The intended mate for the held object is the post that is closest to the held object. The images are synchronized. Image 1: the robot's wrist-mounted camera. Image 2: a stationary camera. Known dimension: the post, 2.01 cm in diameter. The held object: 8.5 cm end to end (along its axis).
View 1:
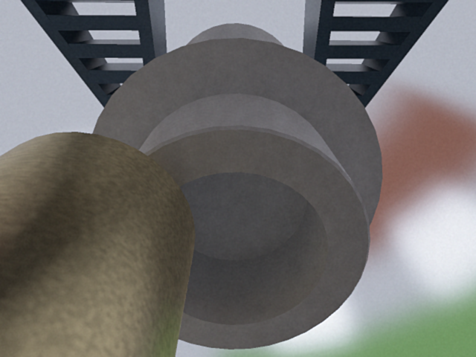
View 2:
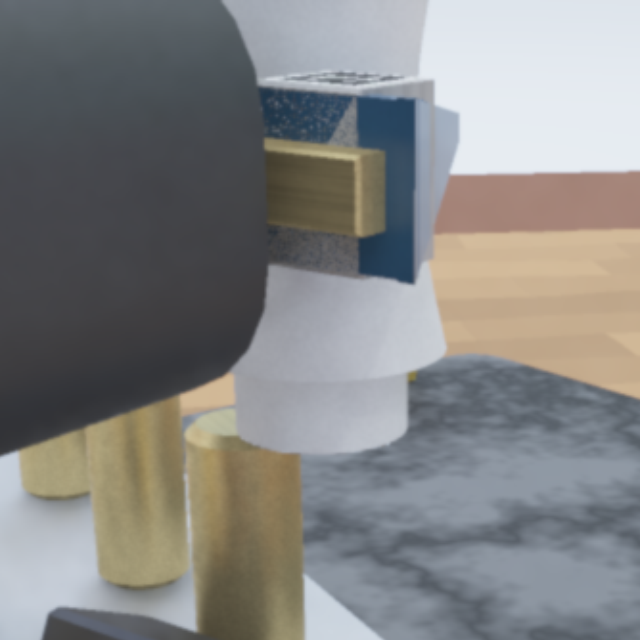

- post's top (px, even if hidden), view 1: (98, 220)
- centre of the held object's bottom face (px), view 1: (234, 257)
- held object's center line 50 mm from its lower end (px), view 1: (234, 124)
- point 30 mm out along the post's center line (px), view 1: (157, 130)
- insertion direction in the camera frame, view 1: [0.01, 0.43, -0.90]
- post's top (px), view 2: (241, 421)
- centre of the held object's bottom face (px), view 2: (322, 427)
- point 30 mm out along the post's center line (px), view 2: (234, 249)
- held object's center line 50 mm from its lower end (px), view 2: (315, 129)
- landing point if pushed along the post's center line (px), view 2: (322, 428)
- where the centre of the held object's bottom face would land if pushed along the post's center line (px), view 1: (234, 258)
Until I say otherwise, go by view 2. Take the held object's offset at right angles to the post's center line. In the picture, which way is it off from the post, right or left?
right
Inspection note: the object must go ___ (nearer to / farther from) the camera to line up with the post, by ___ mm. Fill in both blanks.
Farther from, 5.1 mm
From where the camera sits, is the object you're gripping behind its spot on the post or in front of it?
In front
